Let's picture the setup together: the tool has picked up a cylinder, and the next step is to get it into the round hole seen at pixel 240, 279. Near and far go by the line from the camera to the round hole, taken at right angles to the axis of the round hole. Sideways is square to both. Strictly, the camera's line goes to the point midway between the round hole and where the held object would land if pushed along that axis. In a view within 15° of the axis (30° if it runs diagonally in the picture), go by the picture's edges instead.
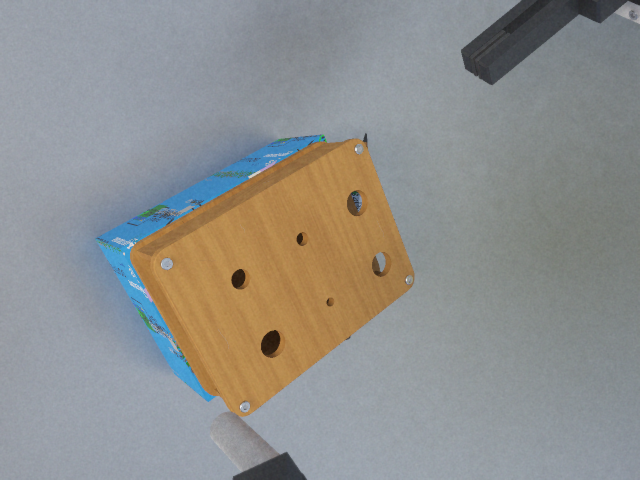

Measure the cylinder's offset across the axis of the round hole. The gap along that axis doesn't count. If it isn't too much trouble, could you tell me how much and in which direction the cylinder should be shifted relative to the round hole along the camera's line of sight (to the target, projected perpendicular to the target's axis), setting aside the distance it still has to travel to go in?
27.2 mm away from the camera

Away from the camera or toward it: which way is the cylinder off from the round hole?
toward

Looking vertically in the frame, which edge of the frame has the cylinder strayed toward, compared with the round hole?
The bottom edge

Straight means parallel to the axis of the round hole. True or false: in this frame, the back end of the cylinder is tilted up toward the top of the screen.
False

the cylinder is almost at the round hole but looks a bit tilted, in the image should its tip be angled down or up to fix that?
its tip should be angled down.

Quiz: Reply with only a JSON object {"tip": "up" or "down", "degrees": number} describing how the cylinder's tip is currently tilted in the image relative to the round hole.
{"tip": "up", "degrees": 2}
